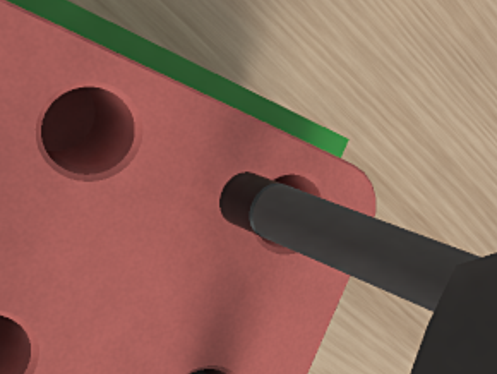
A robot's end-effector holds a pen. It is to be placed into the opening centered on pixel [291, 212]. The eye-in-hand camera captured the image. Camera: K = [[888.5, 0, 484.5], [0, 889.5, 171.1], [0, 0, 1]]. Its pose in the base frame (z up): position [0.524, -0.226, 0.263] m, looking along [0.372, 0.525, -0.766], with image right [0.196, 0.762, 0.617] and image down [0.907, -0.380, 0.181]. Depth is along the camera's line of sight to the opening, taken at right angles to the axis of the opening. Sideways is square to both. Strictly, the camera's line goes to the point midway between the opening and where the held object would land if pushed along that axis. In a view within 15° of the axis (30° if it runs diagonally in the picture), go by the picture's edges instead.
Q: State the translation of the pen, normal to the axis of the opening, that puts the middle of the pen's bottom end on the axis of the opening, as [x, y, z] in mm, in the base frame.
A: [10.4, 11.5, 0.0]
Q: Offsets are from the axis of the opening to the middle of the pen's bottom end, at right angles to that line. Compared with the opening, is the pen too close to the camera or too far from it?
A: Too close
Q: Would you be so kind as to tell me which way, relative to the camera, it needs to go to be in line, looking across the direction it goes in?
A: Away from the camera
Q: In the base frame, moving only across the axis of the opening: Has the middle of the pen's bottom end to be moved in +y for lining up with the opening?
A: yes
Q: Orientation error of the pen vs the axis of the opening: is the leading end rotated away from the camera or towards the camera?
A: towards
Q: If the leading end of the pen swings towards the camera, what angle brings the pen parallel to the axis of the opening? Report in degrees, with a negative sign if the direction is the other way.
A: -12
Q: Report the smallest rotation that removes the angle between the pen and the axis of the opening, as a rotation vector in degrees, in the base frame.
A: [10, -7, 0]
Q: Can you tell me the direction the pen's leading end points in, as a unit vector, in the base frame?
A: [-0.12, -0.17, -0.98]
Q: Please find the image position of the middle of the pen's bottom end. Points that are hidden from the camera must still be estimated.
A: (239, 197)
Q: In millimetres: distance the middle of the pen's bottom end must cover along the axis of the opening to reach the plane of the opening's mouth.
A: 8 mm
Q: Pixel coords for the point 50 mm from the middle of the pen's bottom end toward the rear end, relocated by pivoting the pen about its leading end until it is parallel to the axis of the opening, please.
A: (385, 269)
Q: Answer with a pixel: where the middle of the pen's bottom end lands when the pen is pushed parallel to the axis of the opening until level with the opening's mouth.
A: (222, 188)
